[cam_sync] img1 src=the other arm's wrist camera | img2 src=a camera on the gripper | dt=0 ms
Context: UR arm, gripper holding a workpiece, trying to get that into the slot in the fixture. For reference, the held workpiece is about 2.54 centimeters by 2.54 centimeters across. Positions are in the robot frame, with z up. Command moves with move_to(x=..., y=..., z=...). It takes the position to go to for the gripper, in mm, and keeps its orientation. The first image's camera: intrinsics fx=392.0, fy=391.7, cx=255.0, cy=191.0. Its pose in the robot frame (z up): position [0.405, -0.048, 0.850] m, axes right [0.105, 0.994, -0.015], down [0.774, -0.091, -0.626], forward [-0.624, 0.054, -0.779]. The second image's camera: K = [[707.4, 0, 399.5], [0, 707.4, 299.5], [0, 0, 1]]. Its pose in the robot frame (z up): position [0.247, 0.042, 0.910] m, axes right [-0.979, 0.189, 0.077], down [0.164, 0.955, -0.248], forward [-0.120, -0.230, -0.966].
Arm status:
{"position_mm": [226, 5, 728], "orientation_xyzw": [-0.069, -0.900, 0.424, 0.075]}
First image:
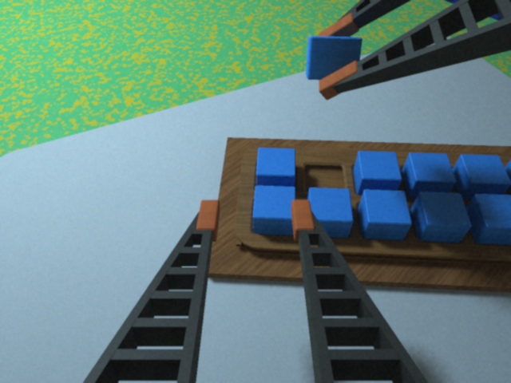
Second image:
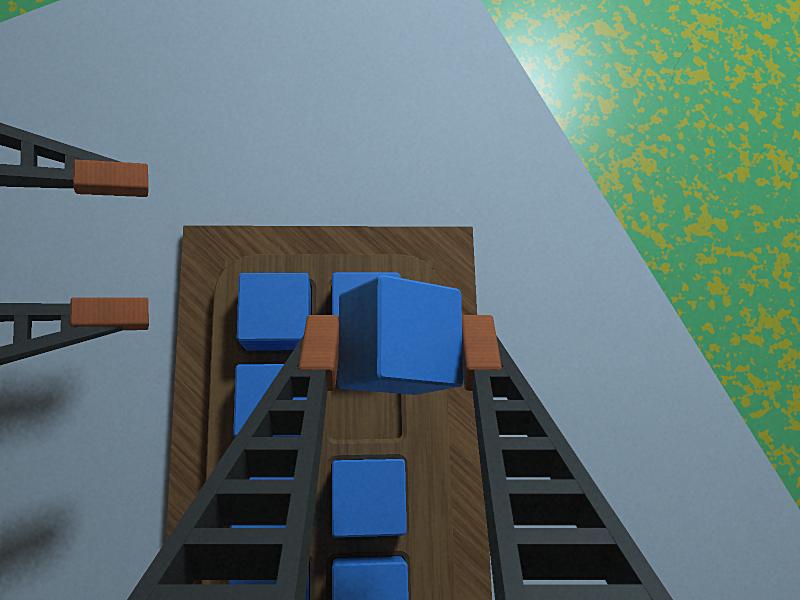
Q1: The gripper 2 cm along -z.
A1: move_to(x=226, y=5, z=708)
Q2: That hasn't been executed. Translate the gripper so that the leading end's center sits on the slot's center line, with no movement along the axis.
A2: move_to(x=228, y=12, z=728)
